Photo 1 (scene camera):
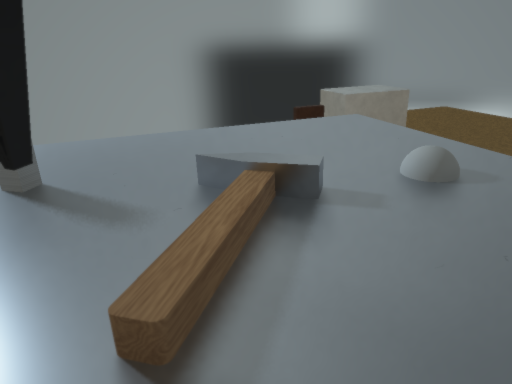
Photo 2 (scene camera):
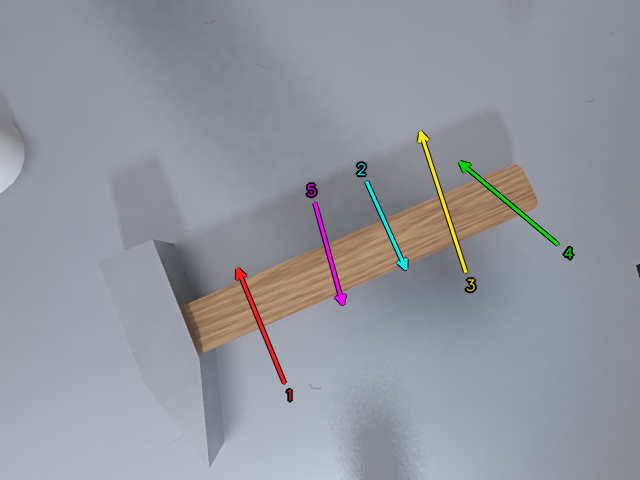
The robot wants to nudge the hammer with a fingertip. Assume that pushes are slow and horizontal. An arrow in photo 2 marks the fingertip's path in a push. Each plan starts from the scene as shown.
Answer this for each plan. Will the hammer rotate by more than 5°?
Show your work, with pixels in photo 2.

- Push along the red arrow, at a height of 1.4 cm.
Center of mass: [189, 323]
Path: [284, 382] to [238, 269]
Looking along the push, its line passes 3.4 cm right of the center of mass.
Pushing on the right turns it counterclockwise.
Answer: Yes

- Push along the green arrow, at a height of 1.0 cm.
Center of mass: [189, 323]
Path: [557, 244] to [460, 162]
Looking along the push, its line passes 16.2 cm right of the center of mass.
Pushing on the right turns it counterclockwise.
Answer: Yes

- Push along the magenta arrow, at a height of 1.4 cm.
Center of mass: [189, 323]
Path: [315, 203] to [342, 303]
Looking along the push, its line passes 8.0 cm left of the center of mass.
Pushing on the left turns it clockwise.
Answer: Yes
